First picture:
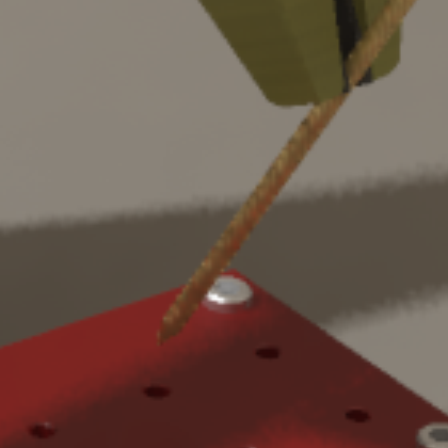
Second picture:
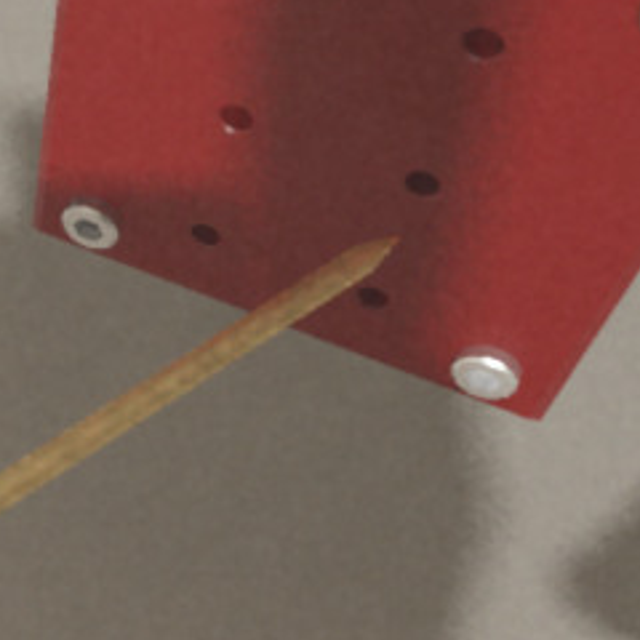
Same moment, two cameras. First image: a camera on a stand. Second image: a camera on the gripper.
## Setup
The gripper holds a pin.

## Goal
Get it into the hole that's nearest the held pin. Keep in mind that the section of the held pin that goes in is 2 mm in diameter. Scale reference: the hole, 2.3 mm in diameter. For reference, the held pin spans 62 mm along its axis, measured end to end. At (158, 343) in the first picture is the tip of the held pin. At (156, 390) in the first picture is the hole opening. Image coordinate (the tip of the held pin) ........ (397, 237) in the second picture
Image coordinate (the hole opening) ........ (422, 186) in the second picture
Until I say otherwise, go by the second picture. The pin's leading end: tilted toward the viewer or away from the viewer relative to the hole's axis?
toward
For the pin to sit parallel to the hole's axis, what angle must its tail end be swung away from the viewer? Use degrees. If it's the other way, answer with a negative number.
-2.8
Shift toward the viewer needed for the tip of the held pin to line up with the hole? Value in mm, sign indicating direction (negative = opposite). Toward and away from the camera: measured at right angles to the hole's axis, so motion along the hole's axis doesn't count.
-0.4
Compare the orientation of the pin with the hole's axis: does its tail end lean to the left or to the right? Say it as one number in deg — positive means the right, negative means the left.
-29.3
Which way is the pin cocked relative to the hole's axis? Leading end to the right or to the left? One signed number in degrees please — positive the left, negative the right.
-29.3
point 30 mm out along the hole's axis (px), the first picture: (177, 103)
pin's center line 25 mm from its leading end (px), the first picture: (268, 188)
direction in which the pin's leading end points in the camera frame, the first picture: [-0.39, 0.56, 0.73]
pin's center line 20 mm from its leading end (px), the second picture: (158, 390)
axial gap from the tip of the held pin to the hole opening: 5.2 mm
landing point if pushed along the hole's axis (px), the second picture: (420, 181)
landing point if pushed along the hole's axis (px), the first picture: (154, 392)
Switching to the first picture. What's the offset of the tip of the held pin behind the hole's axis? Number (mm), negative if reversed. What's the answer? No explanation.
-0.4
